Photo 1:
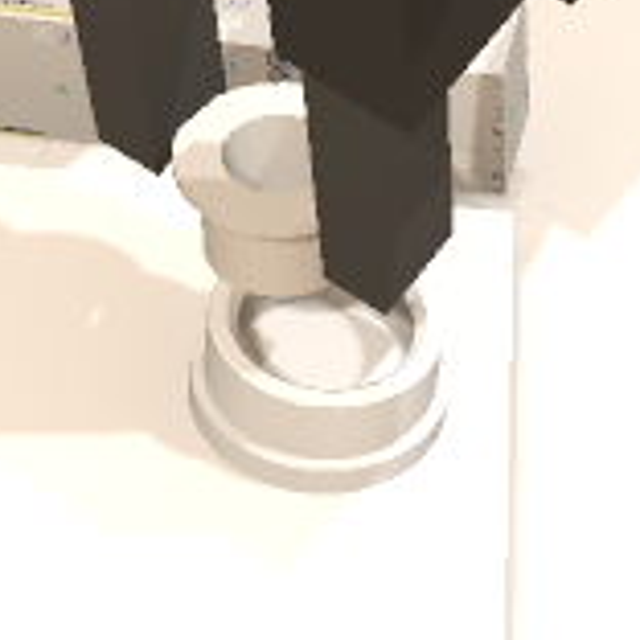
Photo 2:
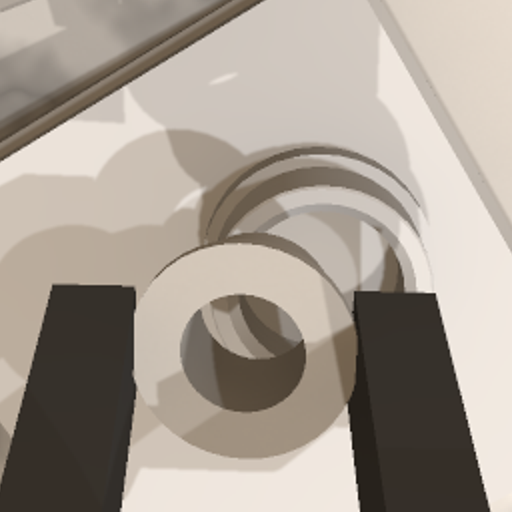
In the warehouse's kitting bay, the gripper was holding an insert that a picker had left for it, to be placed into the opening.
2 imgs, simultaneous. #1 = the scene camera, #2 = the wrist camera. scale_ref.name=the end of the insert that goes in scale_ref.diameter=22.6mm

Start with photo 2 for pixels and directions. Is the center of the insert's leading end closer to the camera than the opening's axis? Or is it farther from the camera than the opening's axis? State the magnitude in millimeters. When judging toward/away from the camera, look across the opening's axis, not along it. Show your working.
Photo 2: leading end at (257, 306), opening at (321, 295)
Photo 1: leading end at (280, 242), opening at (327, 315)
Let g be the gap along the axis, d the offset away from photo 2's camera, and s the offset to the right in photo 2
s ≈ -9.8 mm
In photo 2 it looks 0.4 mm out along the axis: 0.36 g + 0.93 d + 0.08 s = 0.4
In photo 1 it looks 9.7 mm out along the axis: 0.67 g - 0.66 d - 0.33 s = 9.7
Solving: g = 7.9 mm, d = -1.8 mm
Final answer: 1.8 mm closer
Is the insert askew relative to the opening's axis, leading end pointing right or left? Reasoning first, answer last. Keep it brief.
Leading end at (257, 306)
10 mm back along its center line: (249, 332)
If it were straight, that would be at (256, 332)
The difference has a component of 6.8 px left
At about 7.23 px/mm, that's 6.8 / 7.23 = 0.9 mm
Its tail end leans asin(0.9 / 10) = 5° that way, so its leading end points right
Final answer: right
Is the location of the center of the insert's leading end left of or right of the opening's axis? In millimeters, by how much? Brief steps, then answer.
Leading end at (257, 306), opening at (321, 295)
Gap along the axis ≈ 7.9 mm
Pushed straight in, it lands at (257, 287)
Its miss has a component of 63.7 px left
Scale that way ≈ 6.49 px/mm
Offset = 63.7 / 6.49 = 9.8 mm
Final answer: 9.8 mm left
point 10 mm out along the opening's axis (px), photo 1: (333, 268)
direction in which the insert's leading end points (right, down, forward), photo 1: [-0.07, 0.73, 0.68]
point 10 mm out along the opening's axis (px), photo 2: (324, 319)
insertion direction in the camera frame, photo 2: [0.00, -0.27, 0.96]
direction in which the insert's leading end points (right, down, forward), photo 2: [0.09, -0.26, 0.96]
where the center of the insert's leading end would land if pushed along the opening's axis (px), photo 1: (276, 279)
